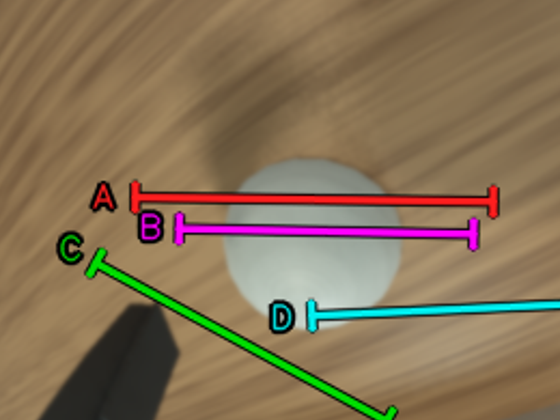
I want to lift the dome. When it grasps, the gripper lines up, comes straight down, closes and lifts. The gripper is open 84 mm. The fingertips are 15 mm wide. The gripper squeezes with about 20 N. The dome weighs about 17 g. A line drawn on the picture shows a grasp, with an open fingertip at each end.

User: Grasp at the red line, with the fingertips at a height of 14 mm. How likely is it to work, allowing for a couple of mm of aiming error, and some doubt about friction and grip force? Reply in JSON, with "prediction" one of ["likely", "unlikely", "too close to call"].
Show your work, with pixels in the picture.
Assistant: Open fingertips: (135, 197) and (493, 201)
Way in: clear.
The fingers overlap it by 6 mm from their tips.
They meet a corner or a slope.
That's too steep for friction to hold.
Answer: {"prediction": "unlikely"}
